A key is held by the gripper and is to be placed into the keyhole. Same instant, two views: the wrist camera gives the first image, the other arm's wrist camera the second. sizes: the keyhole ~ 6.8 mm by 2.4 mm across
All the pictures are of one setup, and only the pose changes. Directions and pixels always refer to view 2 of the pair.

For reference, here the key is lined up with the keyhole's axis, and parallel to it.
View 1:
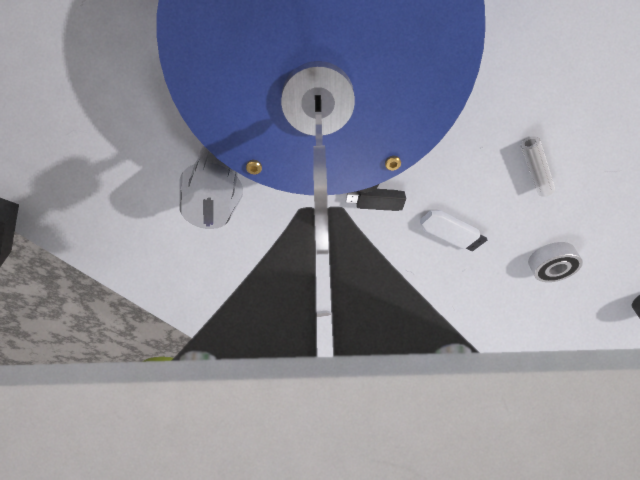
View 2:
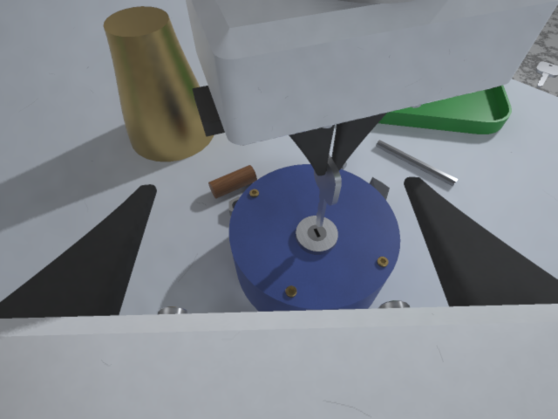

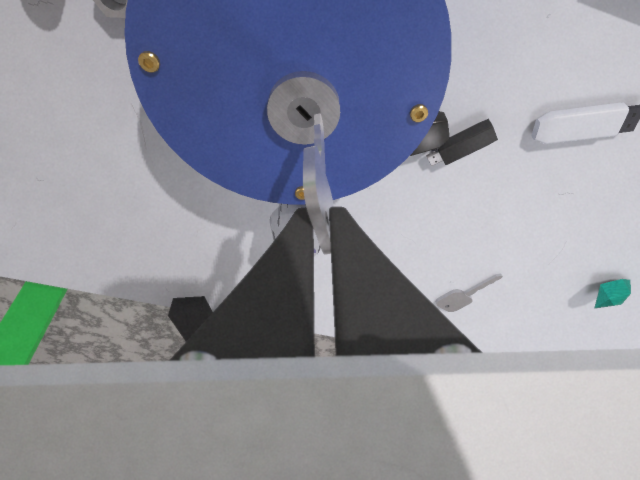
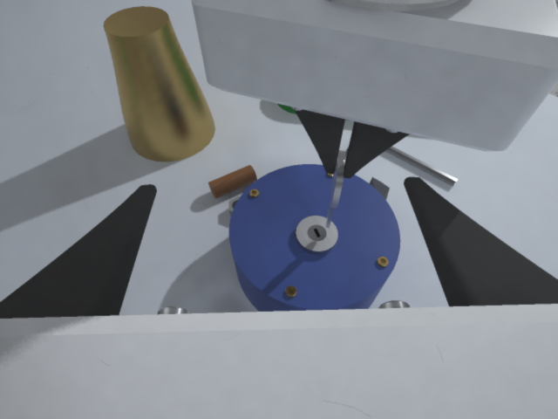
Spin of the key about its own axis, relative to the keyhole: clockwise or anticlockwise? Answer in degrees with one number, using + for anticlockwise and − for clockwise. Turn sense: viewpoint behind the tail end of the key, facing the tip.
-27
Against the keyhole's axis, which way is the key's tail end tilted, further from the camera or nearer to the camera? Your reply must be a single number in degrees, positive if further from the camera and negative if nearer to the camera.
0
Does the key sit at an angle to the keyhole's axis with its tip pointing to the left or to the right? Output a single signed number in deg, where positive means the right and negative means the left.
0
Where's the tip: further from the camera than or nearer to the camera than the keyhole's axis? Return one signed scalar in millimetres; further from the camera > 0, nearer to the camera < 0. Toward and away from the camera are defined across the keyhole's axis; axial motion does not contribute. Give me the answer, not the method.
1.8
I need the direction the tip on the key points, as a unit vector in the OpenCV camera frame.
[0.00, 0.59, 0.81]

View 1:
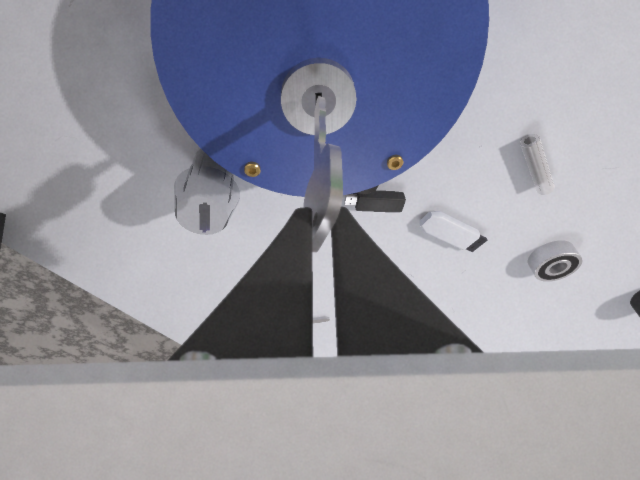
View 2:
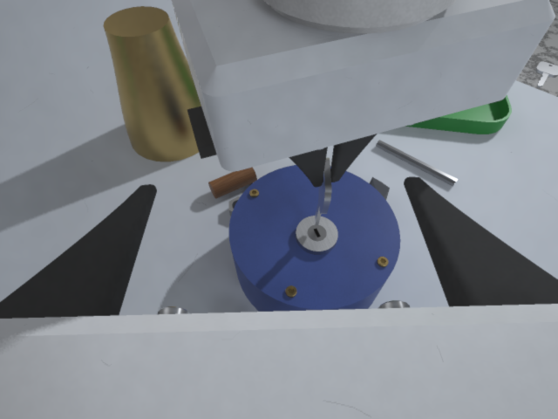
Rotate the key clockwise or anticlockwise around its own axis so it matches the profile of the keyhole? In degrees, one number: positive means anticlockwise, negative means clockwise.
19
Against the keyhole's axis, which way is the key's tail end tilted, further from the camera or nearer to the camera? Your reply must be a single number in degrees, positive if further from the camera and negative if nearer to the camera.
-9
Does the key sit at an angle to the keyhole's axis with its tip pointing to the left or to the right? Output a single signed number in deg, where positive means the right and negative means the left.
-2
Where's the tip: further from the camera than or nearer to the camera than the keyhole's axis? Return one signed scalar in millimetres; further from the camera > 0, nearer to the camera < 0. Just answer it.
3.7
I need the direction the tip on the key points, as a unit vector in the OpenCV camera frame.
[0.00, 0.45, 0.89]

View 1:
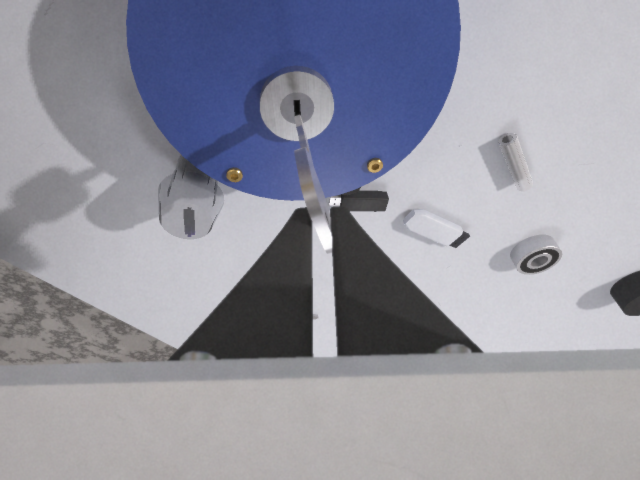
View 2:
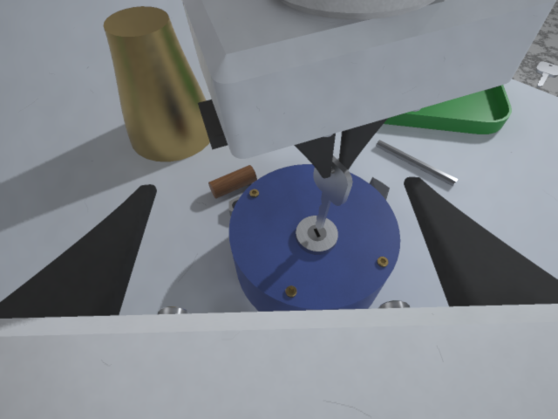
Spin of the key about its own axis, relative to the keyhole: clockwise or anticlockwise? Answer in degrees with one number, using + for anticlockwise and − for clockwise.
15
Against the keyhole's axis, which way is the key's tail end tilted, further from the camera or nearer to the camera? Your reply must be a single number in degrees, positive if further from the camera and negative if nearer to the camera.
2
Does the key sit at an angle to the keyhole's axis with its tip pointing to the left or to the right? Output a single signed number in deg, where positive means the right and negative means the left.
-3
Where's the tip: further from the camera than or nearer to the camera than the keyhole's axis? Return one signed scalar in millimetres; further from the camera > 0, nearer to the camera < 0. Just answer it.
0.1
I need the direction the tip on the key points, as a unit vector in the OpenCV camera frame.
[-0.07, 0.60, 0.79]
